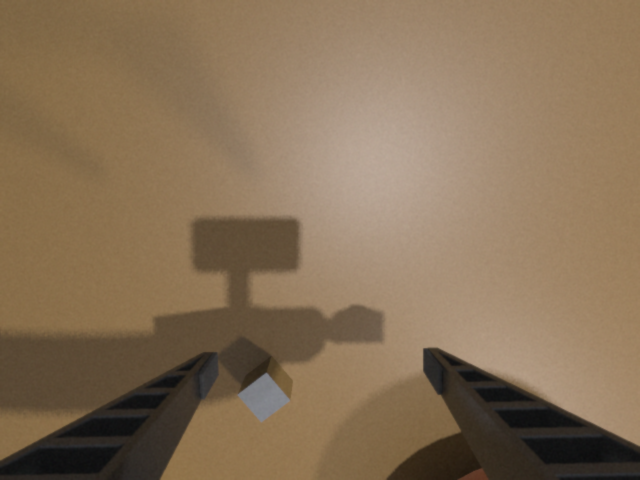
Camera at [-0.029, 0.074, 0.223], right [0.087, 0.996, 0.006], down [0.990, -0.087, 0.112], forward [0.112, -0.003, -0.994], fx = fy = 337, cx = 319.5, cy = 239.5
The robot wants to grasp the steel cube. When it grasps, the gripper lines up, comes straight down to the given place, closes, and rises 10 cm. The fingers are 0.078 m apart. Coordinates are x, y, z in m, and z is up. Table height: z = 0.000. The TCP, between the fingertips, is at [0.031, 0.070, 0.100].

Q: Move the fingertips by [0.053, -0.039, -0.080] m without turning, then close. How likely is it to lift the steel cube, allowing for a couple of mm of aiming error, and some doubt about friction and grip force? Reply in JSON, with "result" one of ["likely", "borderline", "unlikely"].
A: {"result": "borderline"}

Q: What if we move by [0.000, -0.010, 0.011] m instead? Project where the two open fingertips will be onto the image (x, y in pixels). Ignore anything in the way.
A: [181, 380] and [404, 376]

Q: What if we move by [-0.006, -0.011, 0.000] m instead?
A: [188, 351] and [393, 347]

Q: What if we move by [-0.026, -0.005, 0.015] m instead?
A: [181, 311] and [417, 306]
